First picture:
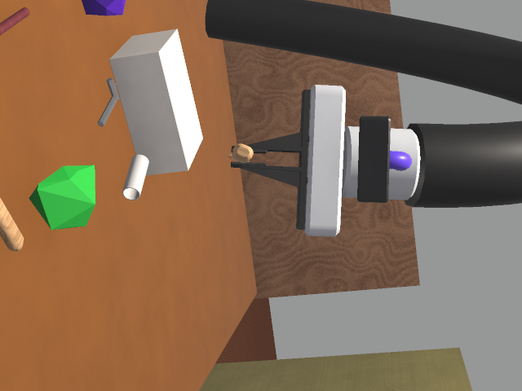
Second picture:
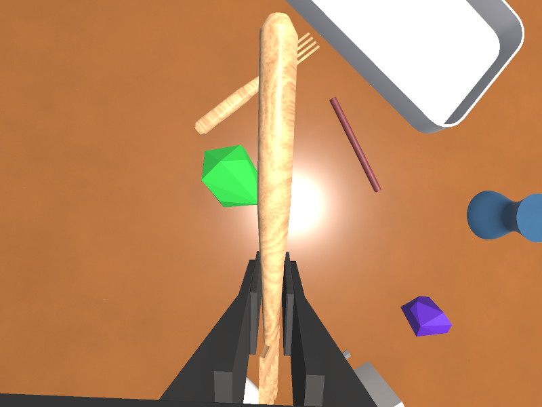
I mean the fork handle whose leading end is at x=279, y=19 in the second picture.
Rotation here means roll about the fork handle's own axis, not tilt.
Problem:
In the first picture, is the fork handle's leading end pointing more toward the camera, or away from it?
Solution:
Toward
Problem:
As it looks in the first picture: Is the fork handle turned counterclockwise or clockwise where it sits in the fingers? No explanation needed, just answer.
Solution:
Clockwise
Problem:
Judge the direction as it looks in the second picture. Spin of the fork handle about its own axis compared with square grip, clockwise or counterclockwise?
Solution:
Counterclockwise
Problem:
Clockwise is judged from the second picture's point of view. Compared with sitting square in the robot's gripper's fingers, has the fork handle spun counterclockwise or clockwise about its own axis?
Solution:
Counterclockwise
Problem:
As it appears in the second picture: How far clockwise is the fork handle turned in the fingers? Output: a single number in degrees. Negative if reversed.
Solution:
-18
